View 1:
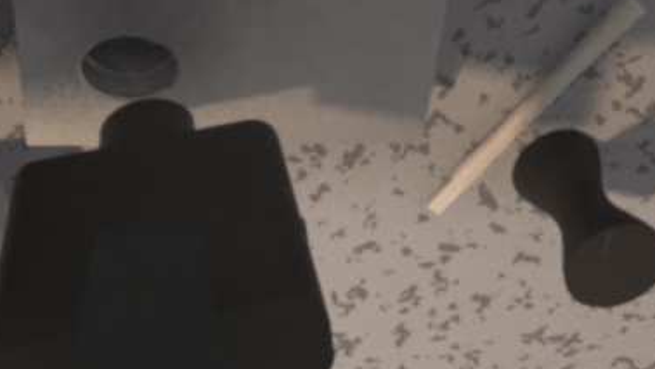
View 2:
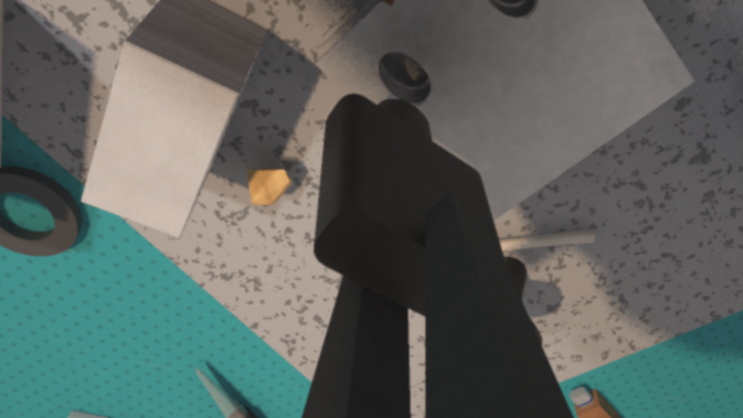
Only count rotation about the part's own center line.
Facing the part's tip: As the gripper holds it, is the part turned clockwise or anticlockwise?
clockwise
